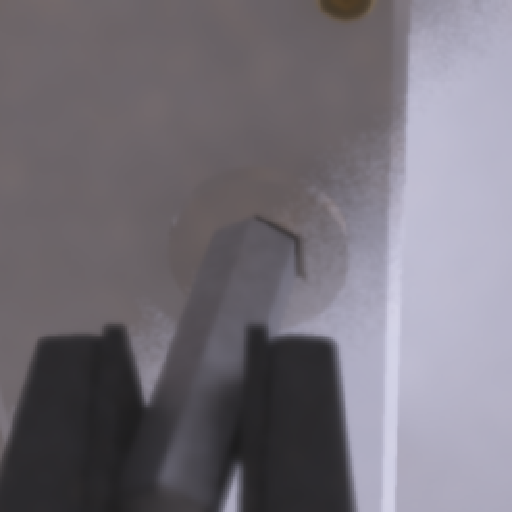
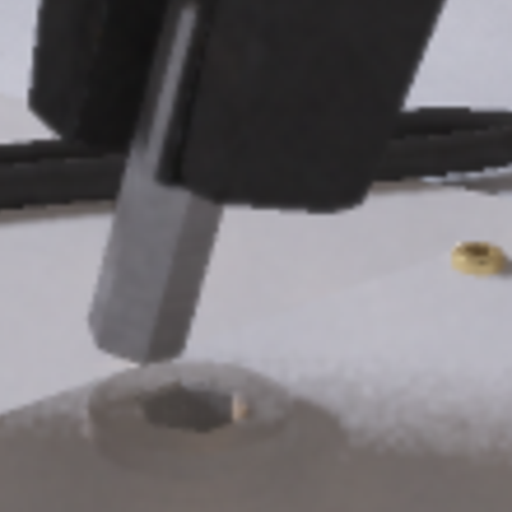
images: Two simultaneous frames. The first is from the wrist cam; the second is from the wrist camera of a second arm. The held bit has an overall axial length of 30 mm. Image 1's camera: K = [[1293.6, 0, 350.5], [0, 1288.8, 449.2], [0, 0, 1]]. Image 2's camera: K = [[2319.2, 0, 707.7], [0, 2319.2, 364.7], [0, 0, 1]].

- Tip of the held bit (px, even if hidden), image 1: [256, 249]
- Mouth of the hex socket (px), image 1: [259, 259]
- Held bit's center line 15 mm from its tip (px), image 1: [214, 371]
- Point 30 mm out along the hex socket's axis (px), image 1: [239, 474]
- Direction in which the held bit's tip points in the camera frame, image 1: [0.18, -0.76, 0.63]
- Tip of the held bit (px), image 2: [133, 343]
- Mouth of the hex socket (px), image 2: [192, 405]
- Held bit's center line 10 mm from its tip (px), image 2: [162, 235]
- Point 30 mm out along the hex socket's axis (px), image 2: [198, 66]
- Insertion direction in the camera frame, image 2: [-0.11, 0.90, 0.43]
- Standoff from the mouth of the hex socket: 7.4 mm
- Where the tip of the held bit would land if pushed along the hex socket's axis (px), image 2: [133, 424]
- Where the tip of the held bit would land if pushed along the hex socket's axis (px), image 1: [261, 205]
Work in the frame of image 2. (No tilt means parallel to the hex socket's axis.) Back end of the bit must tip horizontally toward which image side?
Left
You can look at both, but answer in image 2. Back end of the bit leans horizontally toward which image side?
Right
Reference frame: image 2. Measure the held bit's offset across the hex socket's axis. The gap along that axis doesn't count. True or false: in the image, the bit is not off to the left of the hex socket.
False
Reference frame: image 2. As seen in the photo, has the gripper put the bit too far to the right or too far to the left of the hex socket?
It has put it too far to the left.
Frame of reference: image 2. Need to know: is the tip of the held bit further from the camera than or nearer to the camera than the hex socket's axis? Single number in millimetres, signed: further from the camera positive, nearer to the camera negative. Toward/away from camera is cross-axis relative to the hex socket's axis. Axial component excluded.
-3.6
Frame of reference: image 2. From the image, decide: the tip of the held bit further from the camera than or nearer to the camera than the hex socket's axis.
Nearer
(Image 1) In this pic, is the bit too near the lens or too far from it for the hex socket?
Too near
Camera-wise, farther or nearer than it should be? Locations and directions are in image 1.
Nearer
